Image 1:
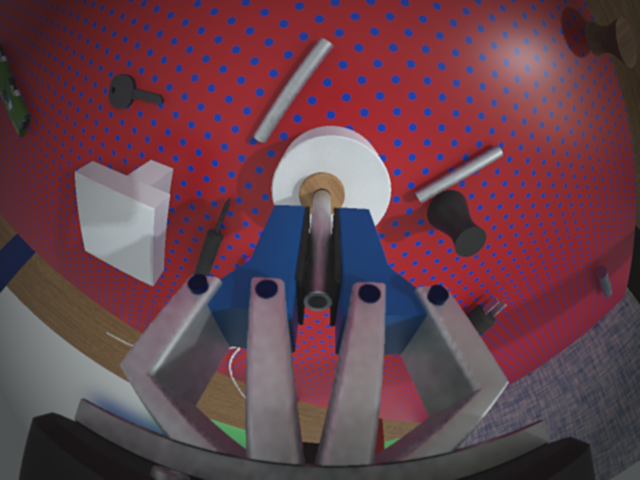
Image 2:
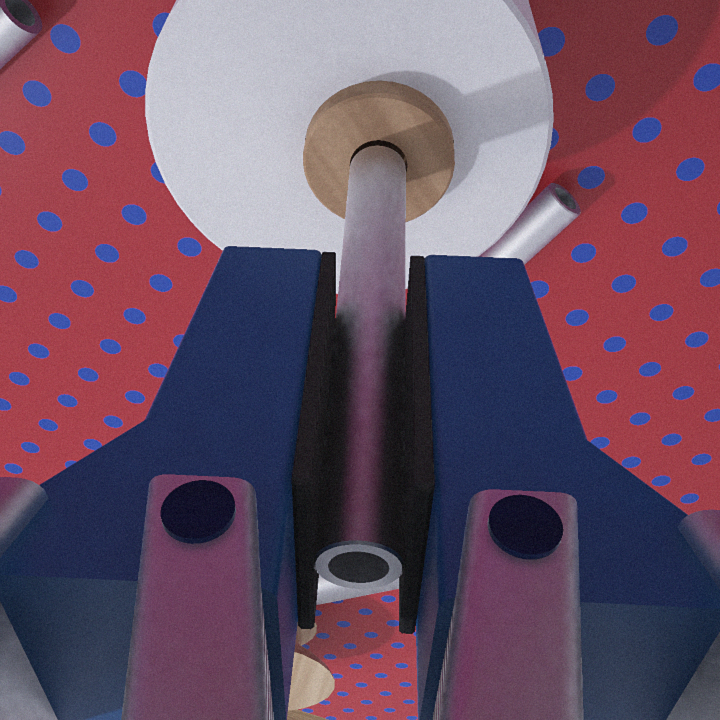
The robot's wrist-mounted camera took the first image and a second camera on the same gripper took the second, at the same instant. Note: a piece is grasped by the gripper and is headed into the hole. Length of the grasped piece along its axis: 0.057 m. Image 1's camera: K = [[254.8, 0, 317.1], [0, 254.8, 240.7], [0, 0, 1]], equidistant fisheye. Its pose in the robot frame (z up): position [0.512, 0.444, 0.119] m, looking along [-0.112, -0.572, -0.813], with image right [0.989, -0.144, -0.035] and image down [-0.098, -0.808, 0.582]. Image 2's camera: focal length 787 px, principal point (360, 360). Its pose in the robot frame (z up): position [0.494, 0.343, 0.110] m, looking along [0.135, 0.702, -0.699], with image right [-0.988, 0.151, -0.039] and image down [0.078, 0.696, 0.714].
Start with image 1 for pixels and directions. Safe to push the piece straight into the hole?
Yes. It's lined up and straight, so slide it straight in.
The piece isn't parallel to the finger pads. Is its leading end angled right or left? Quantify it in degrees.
0°
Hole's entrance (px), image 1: (321, 196)
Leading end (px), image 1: (322, 197)
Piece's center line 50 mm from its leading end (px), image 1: (318, 281)
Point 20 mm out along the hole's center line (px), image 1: (320, 220)
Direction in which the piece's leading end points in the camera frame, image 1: [0.03, -0.58, 0.81]
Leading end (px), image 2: (377, 170)
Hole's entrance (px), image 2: (378, 166)
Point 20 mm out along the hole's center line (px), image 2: (374, 262)
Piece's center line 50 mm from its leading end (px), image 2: (362, 492)
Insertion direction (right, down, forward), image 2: [0.04, -0.71, 0.70]
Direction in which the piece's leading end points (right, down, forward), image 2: [0.04, -0.71, 0.70]
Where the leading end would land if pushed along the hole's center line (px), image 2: (377, 166)
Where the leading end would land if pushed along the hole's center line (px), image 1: (322, 196)
